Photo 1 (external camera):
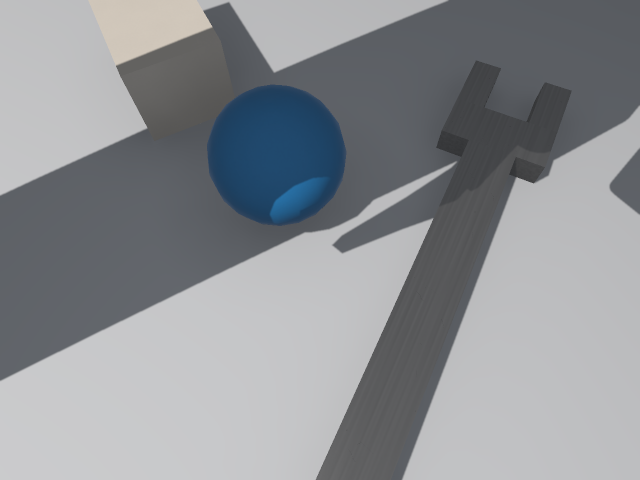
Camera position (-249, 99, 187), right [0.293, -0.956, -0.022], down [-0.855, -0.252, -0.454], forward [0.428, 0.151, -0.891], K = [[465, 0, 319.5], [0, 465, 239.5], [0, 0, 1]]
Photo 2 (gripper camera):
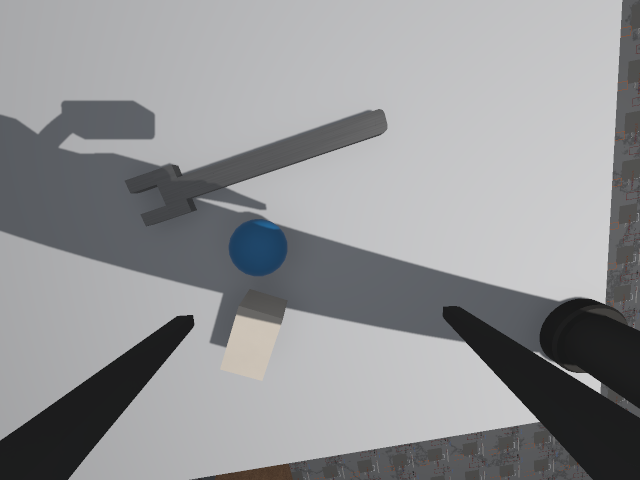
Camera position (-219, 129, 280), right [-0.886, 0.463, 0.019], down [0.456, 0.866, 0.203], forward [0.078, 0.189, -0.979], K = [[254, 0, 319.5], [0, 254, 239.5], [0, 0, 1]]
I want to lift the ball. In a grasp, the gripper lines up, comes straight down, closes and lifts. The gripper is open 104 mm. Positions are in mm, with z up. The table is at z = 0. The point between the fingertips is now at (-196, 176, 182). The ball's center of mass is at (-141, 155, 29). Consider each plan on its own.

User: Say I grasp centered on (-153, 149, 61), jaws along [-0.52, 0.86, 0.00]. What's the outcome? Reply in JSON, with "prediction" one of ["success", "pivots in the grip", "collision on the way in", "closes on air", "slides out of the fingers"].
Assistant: {"prediction": "closes on air"}

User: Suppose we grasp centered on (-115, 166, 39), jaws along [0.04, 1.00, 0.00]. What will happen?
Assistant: A finger hits the plastic block on the way in.

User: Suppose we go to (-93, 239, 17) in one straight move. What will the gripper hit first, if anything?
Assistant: Nothing
